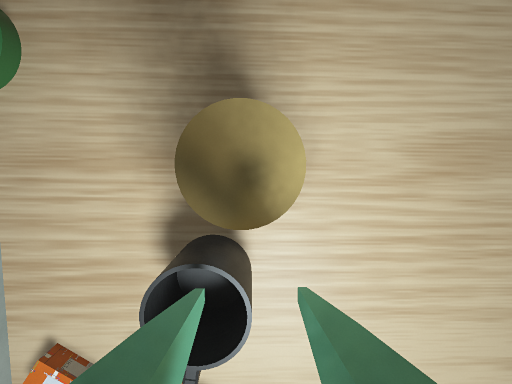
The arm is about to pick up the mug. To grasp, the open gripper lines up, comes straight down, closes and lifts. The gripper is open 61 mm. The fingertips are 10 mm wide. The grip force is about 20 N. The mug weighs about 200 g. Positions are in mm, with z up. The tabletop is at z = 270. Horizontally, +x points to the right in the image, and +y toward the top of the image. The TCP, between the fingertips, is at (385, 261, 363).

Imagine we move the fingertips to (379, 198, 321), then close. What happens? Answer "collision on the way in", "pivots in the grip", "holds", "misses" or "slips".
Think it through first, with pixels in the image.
Open fingertips: (208, 338) and (279, 337)
Their height above the table: 51 mm
Way in: a finger hits the mug at (202, 368).
Answer: collision on the way in

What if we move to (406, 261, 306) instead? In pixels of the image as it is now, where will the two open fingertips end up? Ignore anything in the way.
(240, 260) and (306, 259)

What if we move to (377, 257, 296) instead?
(210, 260) and (274, 259)
